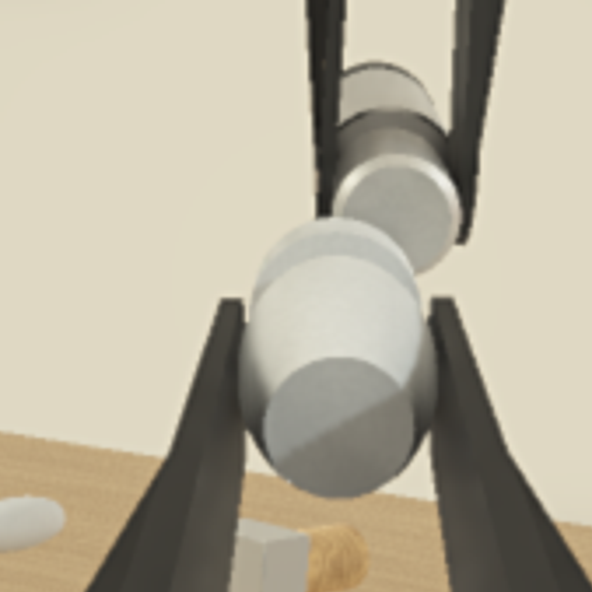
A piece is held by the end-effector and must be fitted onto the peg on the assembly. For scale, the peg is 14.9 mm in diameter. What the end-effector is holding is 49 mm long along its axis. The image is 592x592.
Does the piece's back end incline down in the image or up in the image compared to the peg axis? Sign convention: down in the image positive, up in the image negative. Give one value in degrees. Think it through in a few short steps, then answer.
Leading end at (335, 298)
30 mm back along its center line: (337, 368)
If it were straight, that would be at (336, 379)
The difference has a component of 10.9 px up in the image
At about 9.98 px/mm, that's 10.9 / 9.98 = 1.1 mm
Its back end leans asin(1.1 / 30) = 2° that way, so its leading end points down in the image
=> -2
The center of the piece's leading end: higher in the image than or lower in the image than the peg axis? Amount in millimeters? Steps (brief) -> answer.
Leading end at (335, 298), peg at (396, 219)
Gap along the axis ≈ 1.6 mm
Pushed straight on, it lands at (335, 295)
Its miss has a component of 75.2 px down in the image
Scale that way ≈ 8.38 px/mm
Offset = 75.2 / 8.38 = 9.0 mm
=> Lower, 9.0 mm
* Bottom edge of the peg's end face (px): (396, 272)
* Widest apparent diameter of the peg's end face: 109 px
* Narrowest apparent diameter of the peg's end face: 106 px
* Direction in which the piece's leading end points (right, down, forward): [-0.01, -0.21, 0.98]
